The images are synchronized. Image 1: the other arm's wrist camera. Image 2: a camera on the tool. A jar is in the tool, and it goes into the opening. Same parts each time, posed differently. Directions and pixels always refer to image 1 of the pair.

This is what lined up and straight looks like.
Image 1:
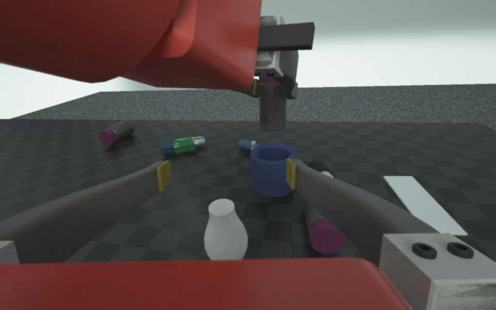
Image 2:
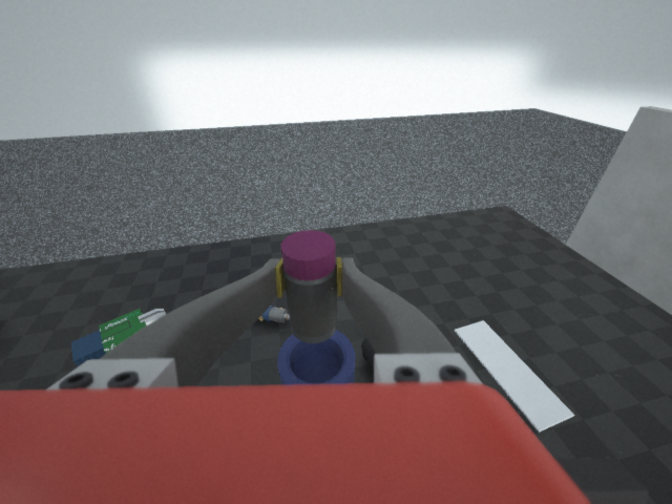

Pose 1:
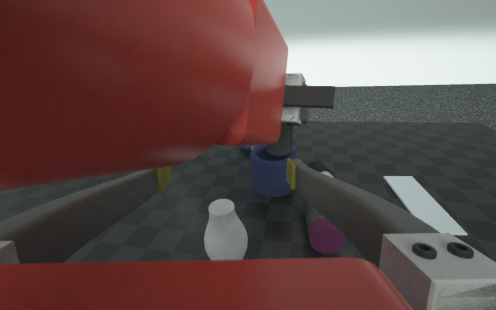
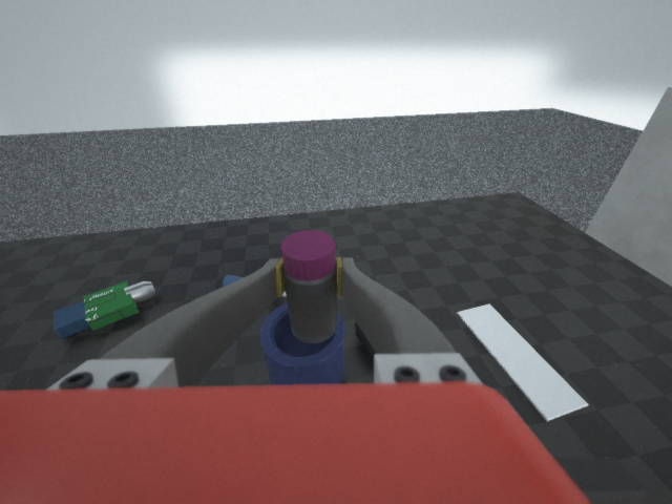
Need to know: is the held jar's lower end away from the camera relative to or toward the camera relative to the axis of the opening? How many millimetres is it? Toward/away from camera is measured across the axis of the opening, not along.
2.5 mm toward
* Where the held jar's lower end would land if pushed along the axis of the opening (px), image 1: (279, 153)
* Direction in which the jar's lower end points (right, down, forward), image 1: [0.06, 0.89, 0.45]

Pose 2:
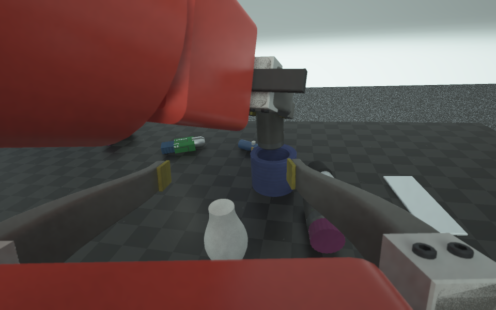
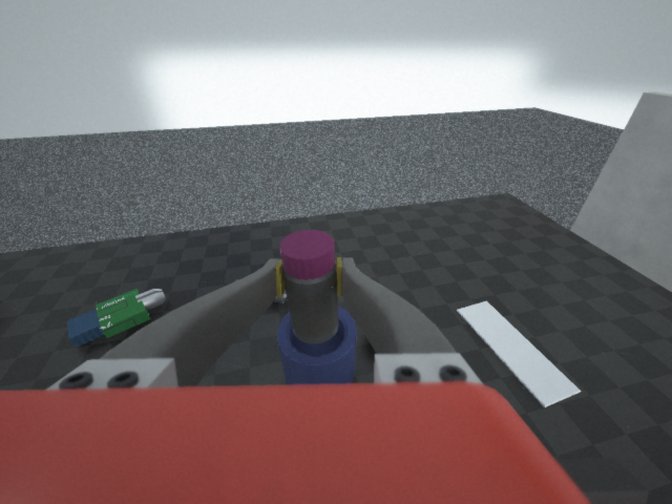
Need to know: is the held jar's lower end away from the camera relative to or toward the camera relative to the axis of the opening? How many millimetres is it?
7.6 mm toward
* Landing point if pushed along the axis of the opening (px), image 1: (271, 155)
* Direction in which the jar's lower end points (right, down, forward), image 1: [0.08, 0.90, 0.43]

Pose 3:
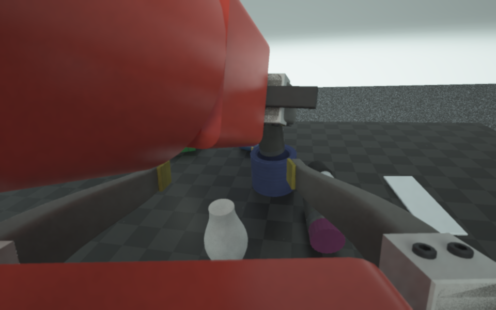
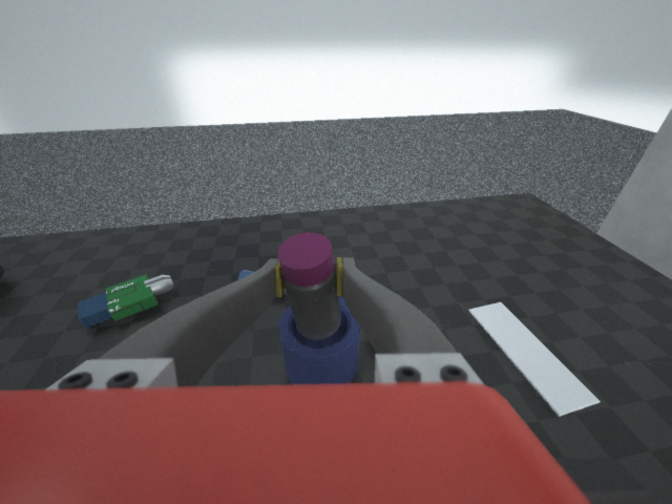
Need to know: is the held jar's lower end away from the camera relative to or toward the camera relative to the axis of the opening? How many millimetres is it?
2.3 mm toward
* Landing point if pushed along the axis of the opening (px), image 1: (272, 153)
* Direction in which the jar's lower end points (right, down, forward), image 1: [0.17, 0.83, 0.52]

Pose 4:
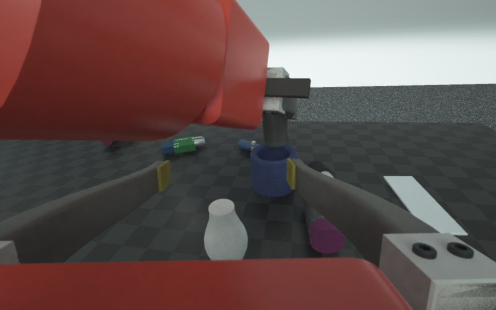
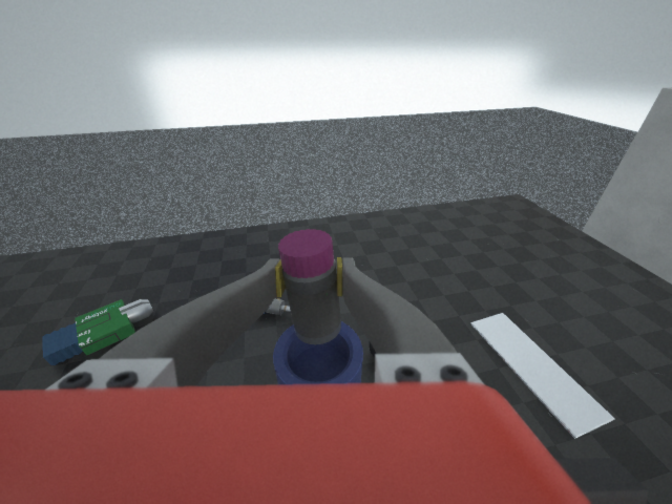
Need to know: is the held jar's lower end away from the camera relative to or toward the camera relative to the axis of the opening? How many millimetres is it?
11.7 mm away
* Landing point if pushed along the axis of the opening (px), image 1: (276, 147)
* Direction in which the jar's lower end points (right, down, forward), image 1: [0.10, 0.92, 0.38]

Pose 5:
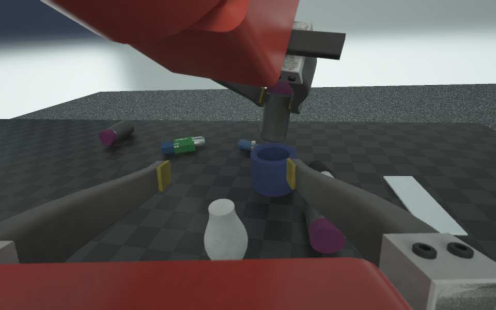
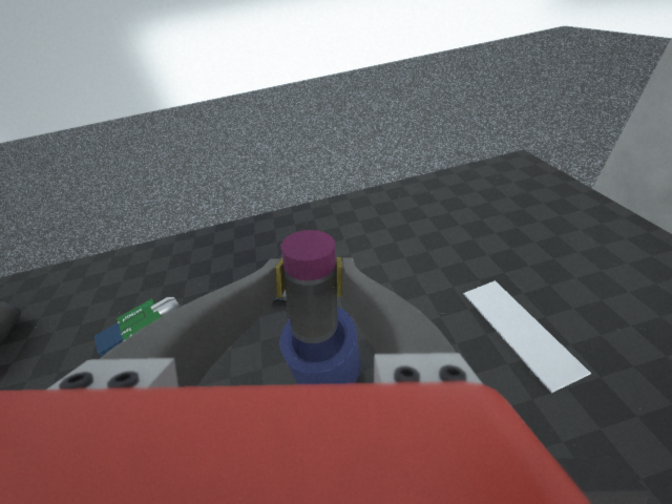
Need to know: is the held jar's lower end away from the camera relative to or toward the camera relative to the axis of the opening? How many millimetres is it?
6.1 mm toward
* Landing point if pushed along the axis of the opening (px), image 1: (272, 154)
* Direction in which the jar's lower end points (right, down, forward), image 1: [-0.10, 0.91, 0.40]
